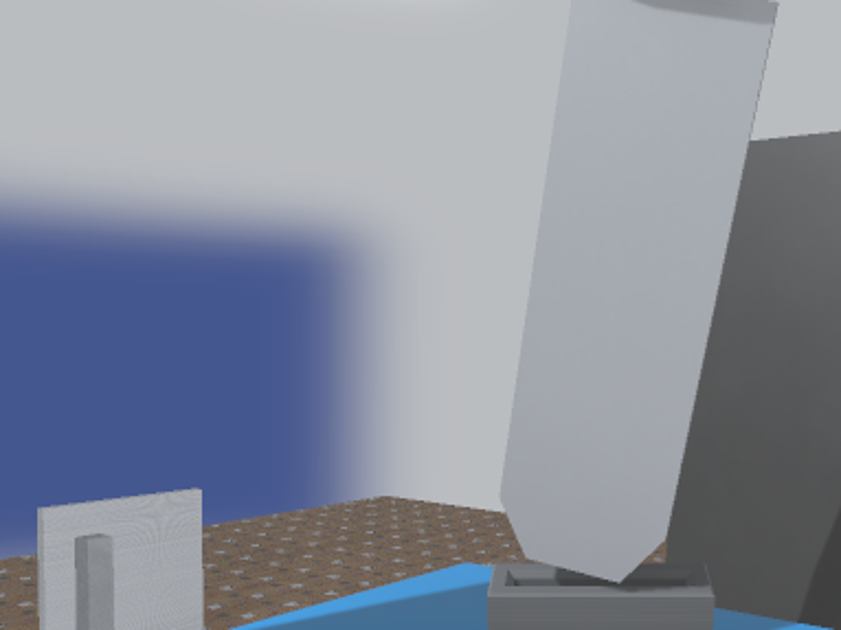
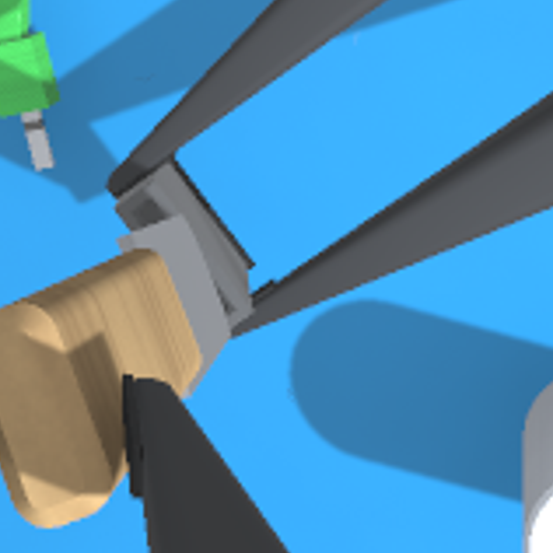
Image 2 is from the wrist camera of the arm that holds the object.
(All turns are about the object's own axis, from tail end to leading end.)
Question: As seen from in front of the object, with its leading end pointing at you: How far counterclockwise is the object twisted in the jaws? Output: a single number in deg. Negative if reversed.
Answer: -23

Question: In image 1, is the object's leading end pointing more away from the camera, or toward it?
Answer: away
